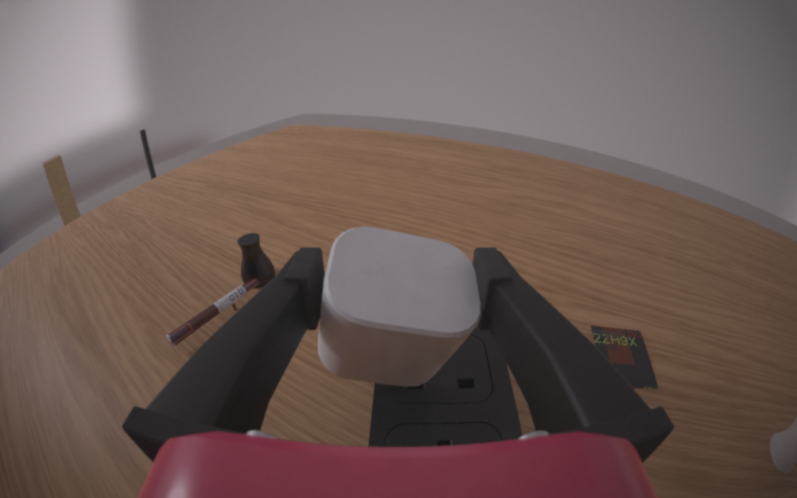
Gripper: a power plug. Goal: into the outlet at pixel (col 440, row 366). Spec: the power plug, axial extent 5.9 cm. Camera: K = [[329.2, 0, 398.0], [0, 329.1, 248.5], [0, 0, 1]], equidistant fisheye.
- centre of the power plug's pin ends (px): (371, 358)
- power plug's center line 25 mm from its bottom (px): (383, 331)
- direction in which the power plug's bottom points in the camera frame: [-0.24, 0.67, 0.70]
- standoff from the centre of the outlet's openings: 6.0 mm
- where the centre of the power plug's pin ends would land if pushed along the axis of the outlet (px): (372, 366)
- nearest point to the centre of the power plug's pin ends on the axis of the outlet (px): (441, 358)
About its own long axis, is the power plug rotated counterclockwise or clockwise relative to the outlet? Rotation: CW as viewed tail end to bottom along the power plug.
counterclockwise
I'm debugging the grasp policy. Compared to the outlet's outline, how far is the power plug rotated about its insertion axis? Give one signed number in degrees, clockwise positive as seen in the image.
-2°
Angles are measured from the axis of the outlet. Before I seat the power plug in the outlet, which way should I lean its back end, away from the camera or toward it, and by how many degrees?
Away from the camera, by 13 degrees.
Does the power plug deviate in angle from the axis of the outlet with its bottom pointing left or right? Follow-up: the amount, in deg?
15° left
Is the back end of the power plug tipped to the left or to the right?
right
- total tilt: 19°
